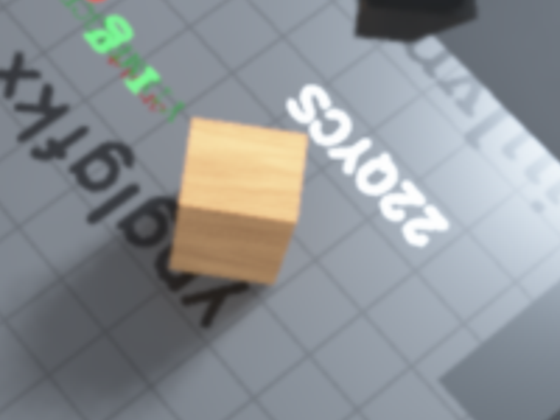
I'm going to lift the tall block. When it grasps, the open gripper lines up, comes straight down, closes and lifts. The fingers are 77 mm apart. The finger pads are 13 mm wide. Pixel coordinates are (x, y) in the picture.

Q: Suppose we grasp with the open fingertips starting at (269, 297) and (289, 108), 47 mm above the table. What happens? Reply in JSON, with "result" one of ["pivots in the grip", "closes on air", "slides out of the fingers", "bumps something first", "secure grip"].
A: {"result": "secure grip"}
